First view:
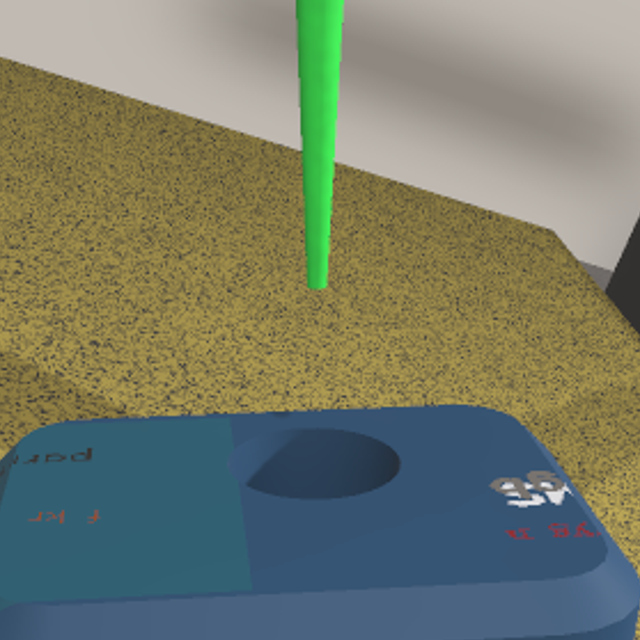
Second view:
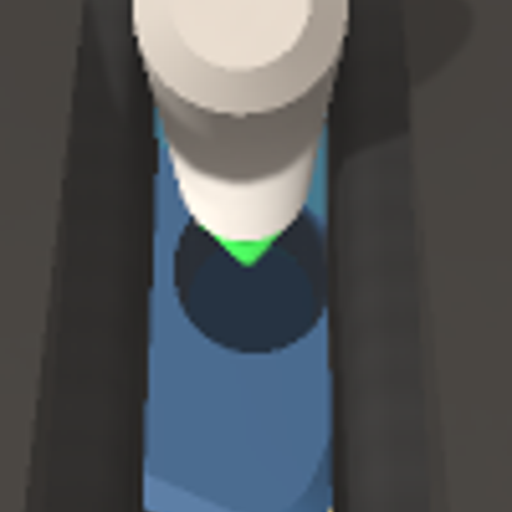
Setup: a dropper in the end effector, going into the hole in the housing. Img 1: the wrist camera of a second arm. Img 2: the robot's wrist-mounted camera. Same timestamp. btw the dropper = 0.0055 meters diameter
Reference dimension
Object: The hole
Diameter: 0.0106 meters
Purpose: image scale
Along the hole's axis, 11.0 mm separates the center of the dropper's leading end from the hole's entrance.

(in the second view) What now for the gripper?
It's lined up and straight, so push it straight in.
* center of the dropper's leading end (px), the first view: (316, 286)
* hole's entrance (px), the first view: (313, 461)
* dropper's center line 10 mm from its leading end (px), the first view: (318, 96)
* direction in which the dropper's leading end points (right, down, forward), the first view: [0.00, 0.87, 0.48]
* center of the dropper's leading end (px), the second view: (247, 254)
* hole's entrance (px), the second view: (254, 268)
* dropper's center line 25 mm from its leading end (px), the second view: (246, 221)
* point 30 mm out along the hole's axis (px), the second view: (257, 234)
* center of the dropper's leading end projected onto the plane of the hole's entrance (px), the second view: (246, 265)
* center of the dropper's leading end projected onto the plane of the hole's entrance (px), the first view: (315, 464)
